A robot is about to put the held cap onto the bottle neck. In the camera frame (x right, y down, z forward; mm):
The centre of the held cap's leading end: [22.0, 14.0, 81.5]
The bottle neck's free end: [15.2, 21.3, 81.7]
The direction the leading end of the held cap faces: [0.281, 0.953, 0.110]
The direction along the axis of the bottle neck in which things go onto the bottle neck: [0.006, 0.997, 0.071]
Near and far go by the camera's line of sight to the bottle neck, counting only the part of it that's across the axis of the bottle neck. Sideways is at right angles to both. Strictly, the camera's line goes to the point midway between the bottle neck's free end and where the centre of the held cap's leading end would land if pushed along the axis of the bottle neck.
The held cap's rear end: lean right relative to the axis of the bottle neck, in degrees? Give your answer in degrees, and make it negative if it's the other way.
-15

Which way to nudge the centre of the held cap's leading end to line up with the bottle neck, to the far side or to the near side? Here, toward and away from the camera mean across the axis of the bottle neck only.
Near side

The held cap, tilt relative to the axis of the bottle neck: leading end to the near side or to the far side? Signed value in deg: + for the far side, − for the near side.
6

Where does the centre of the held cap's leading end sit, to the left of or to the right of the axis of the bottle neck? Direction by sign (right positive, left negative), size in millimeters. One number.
7
